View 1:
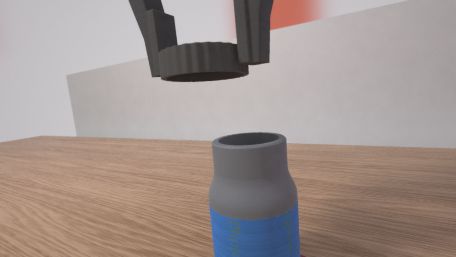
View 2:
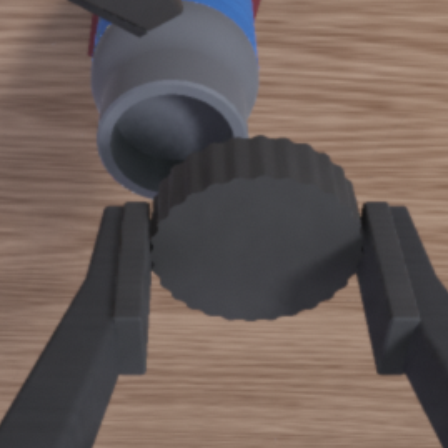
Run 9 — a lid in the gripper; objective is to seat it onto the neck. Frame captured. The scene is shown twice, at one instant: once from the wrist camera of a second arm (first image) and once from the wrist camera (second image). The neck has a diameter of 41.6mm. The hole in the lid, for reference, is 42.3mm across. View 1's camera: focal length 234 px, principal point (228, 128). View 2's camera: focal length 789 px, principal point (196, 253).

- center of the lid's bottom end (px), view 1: (205, 77)
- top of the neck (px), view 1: (248, 138)
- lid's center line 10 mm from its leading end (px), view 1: (204, 58)
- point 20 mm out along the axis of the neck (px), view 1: (245, 102)
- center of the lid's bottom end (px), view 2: (253, 215)
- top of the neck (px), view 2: (172, 147)
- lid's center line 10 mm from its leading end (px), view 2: (255, 246)
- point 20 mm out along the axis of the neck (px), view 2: (171, 195)
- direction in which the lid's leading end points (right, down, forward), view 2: [0.00, -0.74, 0.68]
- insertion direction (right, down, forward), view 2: [0.00, -0.71, 0.70]
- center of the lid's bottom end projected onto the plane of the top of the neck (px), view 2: (246, 125)
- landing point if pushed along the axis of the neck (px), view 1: (211, 140)

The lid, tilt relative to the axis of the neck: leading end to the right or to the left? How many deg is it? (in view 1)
1 degree left

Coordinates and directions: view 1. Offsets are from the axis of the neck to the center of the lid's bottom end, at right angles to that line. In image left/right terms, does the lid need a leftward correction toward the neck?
No

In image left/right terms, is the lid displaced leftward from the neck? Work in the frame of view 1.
Yes

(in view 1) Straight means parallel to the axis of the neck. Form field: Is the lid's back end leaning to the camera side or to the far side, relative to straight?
The back end leans 2° to the far side.

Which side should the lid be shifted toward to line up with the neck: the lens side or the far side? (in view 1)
the lens side

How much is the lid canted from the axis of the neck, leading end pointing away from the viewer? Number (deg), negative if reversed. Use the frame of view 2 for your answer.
-2

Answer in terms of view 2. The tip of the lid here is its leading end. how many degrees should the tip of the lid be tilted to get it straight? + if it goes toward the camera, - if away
-2°
